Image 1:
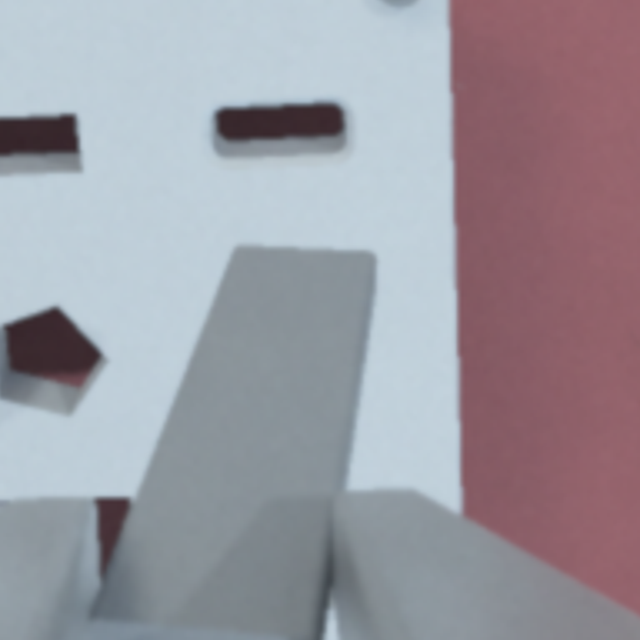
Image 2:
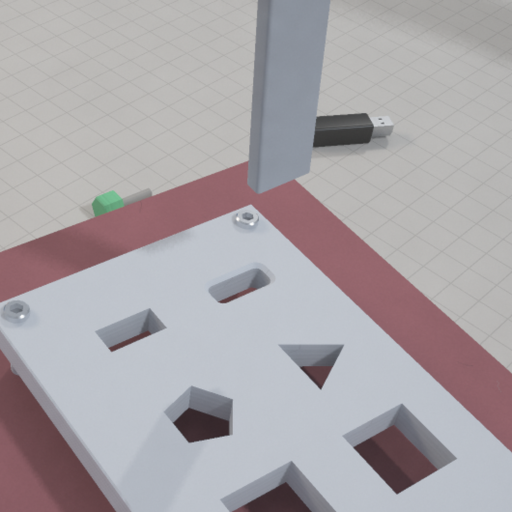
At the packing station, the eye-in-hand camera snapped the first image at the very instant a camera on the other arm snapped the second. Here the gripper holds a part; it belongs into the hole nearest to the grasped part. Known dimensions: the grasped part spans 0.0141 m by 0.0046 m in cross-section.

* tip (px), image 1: (304, 269)
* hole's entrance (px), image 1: (278, 133)
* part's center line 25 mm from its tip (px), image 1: (271, 393)
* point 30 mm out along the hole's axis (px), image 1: (269, 226)
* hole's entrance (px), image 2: (240, 282)
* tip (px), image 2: (278, 177)
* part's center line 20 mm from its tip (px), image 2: (285, 102)
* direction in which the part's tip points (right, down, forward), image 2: [0.01, 0.63, 0.78]
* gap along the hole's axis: 33.2 mm
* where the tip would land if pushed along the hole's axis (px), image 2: (259, 286)
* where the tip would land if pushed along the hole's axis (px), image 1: (307, 158)
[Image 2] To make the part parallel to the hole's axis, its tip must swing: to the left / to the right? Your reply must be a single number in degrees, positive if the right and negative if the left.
-4
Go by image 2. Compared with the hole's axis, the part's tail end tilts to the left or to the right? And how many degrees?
4 degrees left
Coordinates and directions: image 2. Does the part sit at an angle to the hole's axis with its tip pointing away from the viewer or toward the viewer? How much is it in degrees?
4 degrees away
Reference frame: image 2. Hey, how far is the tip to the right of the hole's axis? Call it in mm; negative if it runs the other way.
+4.7
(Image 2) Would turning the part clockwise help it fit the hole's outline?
No.
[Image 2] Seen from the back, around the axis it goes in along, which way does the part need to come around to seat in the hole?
Counterclockwise
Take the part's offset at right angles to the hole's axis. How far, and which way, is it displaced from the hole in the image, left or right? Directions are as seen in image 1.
3.6 mm right
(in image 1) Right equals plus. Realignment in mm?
-3.6 mm
